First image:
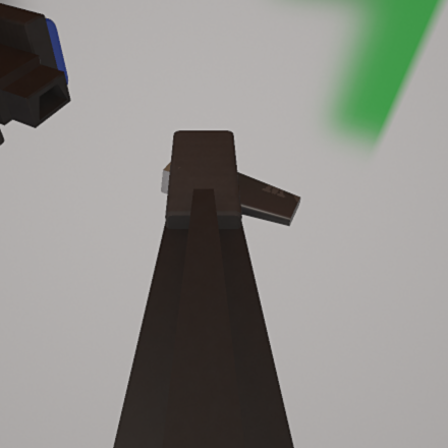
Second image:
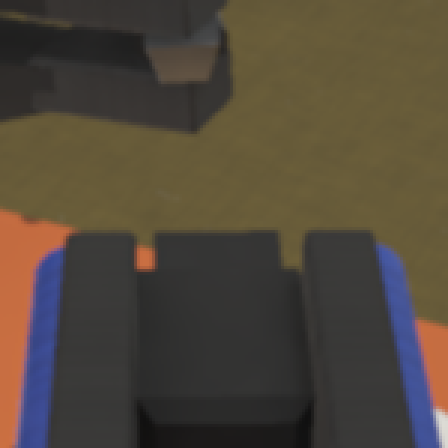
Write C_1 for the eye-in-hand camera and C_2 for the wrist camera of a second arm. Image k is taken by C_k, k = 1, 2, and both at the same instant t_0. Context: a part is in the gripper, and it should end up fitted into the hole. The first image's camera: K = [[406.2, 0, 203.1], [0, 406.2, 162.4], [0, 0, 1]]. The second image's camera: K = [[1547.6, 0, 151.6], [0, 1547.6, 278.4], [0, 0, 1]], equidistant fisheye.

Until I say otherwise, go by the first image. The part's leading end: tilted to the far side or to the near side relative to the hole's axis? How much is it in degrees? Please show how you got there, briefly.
If it were straight, the part would be seen about 68° from end-on
It's seen about 65° from end-on
Its rear end leans 68 - 65 = 3° to the near side, so its leading end points to the far side
Final answer: far side, 3°
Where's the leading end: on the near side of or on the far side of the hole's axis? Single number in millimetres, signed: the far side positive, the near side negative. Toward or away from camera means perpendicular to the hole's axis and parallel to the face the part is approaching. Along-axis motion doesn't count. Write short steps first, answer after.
The first image: leading end at (170, 170), hole at (51, 100)
The second image: leading end at (184, 63), hole at (215, 262)
Let g be the gap along the axis, d the offset away from the first image's camera, and s the offset downward in the first image
s ≈ 6.5 mm
In the first image it looks 29.0 mm out along the axis: 0.77 g + 0.64 d - 0.02 s = 29.0
In the second image it looks -2.7 mm across the axis (right is positive): 0.73 d - 0.69 s = -2.7
Solving: g = 35.8 mm, d = 2.4 mm
Final answer: +2.4
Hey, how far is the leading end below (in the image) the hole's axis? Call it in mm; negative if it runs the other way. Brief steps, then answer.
Leading end at (170, 170), hole at (51, 100)
Gap along the axis ≈ 35.8 mm
Pushed straight in, it lands at (48, 126)
Its miss has a component of 25.5 px toward the bottom of the picture
Scale that way ≈ 3.92 px/mm
Offset = 25.5 / 3.92 = 6.5 mm
Final answer: +6.5
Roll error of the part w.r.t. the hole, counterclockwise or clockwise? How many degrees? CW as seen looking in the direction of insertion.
clockwise, 3°
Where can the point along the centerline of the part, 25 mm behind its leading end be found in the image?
(273, 204)
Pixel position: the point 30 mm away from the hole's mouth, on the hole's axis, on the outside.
(153, 135)
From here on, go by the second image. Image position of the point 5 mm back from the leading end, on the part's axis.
(183, 48)
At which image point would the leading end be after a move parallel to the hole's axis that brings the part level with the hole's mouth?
(188, 215)
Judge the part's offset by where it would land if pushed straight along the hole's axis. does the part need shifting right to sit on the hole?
yes
